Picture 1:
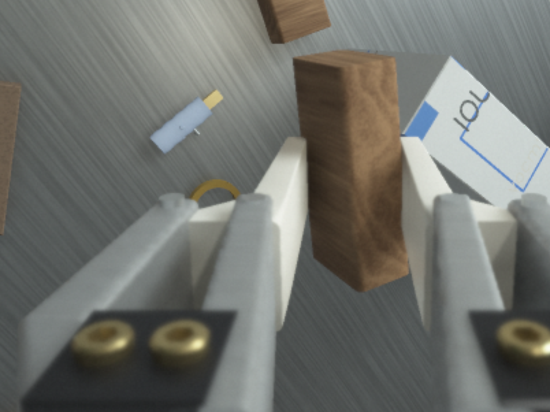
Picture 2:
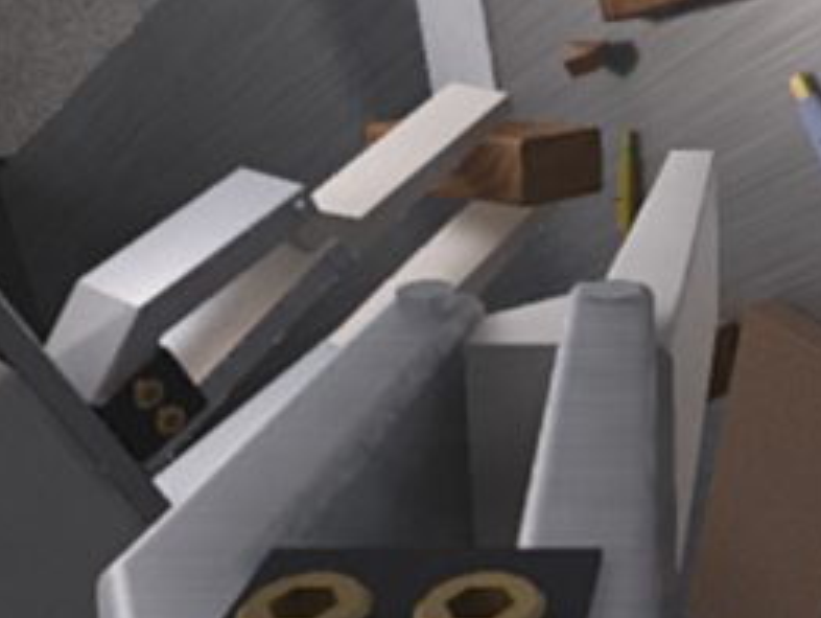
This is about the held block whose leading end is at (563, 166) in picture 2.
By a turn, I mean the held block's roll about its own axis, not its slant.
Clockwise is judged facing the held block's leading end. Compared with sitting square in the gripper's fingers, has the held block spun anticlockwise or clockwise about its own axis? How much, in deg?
31 degrees clockwise
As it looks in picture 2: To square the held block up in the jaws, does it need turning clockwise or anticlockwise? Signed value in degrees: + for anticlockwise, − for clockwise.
31
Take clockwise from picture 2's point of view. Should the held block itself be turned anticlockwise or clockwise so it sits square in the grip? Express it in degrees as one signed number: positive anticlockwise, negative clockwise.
31
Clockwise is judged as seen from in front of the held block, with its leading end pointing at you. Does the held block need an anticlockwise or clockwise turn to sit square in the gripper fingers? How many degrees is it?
31 degrees anticlockwise
